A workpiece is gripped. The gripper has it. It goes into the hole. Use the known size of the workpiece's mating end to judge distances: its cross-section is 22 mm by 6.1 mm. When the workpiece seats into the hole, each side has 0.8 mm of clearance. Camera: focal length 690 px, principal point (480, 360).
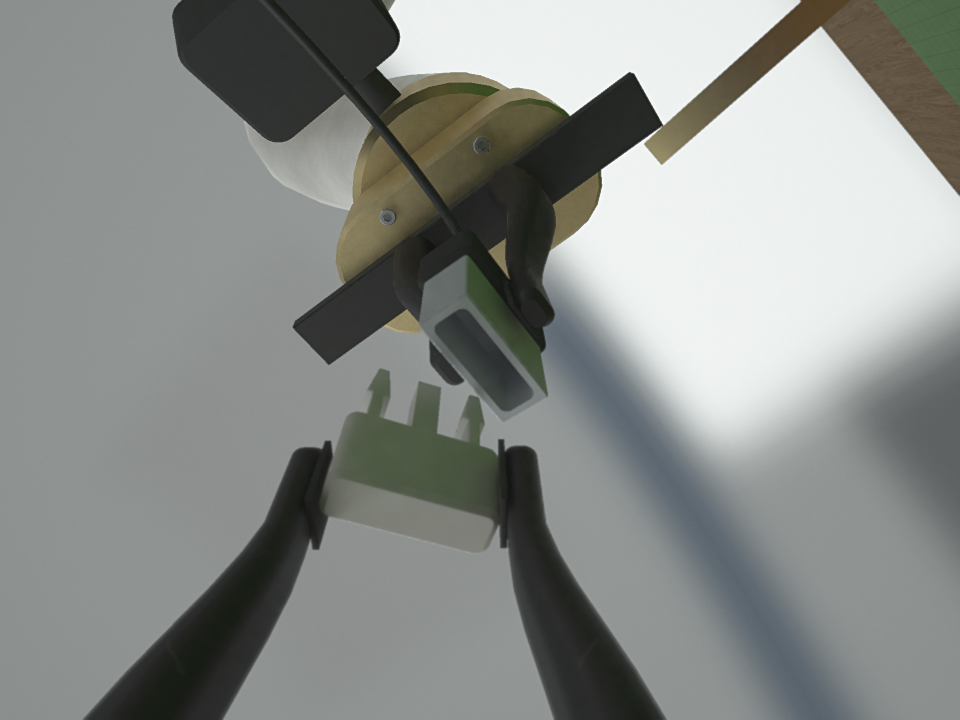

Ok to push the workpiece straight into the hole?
Not yet. Swing the workpiece's rear end 3° farther from the camera, pivoting on its leading end. Twist it 35° clockwise, as seen from its rear end. Shift the workpiece 11.0 mm right and 7.1 mm closer to the camera. Then guide it straight in.

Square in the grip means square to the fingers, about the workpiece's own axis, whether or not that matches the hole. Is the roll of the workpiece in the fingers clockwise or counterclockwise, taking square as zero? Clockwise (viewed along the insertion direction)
Clockwise

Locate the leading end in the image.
(425, 396)

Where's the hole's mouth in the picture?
(485, 362)

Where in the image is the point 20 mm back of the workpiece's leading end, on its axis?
(417, 457)

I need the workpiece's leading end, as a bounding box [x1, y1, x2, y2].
[370, 367, 480, 423]

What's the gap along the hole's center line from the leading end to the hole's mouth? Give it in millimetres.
1.2 mm

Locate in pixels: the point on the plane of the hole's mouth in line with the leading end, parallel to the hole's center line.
(425, 392)
